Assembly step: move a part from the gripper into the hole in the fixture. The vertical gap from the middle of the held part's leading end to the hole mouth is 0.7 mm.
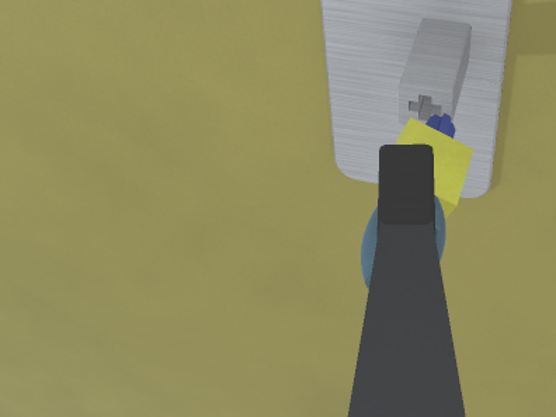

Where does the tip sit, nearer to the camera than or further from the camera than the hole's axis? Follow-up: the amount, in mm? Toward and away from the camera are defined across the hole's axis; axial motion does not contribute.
further, 1.2 mm

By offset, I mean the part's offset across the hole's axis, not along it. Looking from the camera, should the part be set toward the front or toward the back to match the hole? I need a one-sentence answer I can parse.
It should be set toward the front.

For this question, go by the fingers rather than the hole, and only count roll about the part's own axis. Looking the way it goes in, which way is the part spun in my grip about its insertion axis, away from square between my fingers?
Clockwise

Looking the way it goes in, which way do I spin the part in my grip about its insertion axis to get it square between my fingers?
Counterclockwise

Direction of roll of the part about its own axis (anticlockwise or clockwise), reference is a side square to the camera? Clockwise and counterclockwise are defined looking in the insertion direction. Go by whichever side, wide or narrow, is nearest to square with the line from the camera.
clockwise

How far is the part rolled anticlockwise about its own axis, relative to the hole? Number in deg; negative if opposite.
-24

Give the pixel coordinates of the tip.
(442, 120)

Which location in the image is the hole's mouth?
(424, 108)

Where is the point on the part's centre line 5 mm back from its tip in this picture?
(437, 138)

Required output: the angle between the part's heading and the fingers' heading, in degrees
14 degrees

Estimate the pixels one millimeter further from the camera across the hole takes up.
3.8

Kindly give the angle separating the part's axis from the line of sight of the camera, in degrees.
45 degrees

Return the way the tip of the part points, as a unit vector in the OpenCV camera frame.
[0.26, -0.74, 0.61]

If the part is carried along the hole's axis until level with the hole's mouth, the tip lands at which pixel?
(443, 118)

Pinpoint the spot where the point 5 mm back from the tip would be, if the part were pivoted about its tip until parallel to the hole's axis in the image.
(437, 138)
